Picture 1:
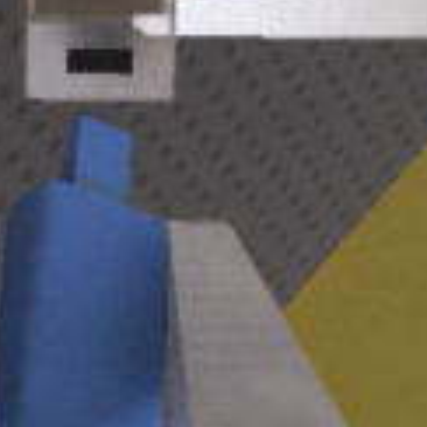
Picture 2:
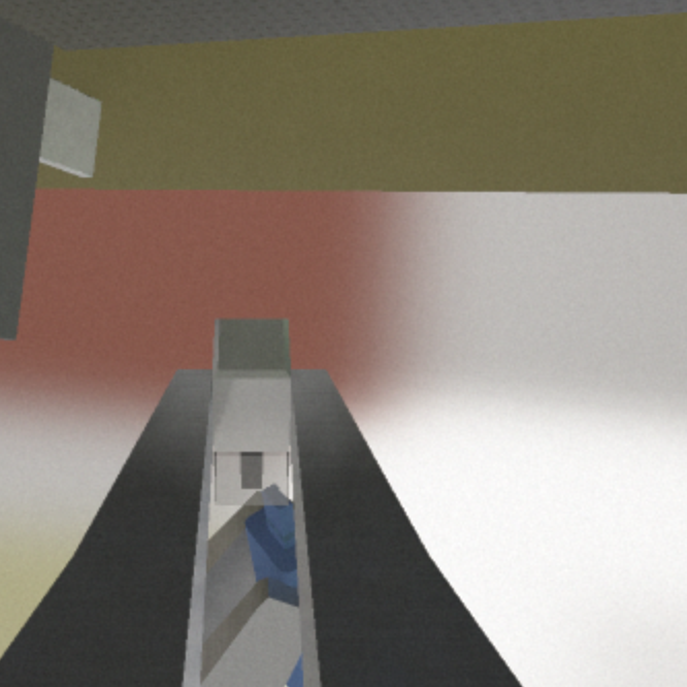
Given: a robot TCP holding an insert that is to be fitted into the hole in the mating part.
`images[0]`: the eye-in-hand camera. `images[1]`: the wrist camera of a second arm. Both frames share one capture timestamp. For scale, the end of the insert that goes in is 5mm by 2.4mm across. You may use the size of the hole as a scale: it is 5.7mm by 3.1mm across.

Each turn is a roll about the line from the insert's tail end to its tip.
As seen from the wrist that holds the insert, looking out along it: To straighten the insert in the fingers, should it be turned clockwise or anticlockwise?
anticlockwise
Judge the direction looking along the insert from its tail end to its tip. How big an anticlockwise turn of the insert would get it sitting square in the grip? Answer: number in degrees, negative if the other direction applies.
+31
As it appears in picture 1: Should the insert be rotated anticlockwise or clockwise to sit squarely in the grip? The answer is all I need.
anticlockwise
